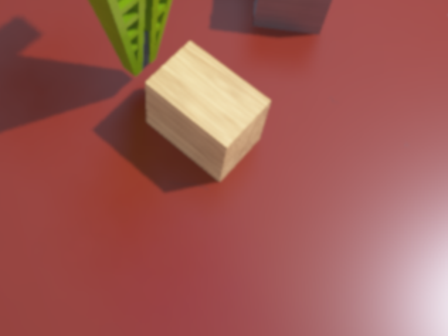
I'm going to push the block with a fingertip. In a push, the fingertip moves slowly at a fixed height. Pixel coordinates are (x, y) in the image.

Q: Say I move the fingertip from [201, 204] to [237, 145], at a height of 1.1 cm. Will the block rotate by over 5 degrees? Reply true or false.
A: true
